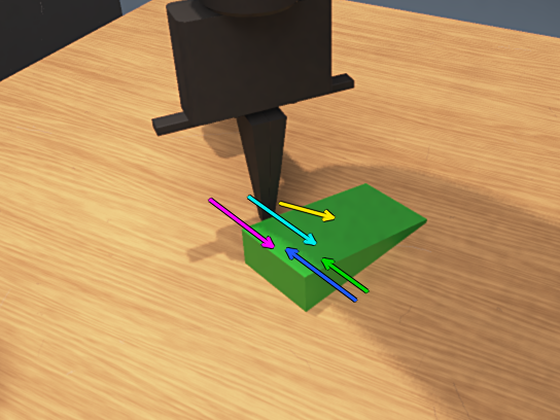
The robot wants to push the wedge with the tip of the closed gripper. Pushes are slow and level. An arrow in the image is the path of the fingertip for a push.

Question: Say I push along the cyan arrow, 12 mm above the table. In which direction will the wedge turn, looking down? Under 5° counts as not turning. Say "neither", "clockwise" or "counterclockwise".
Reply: counterclockwise
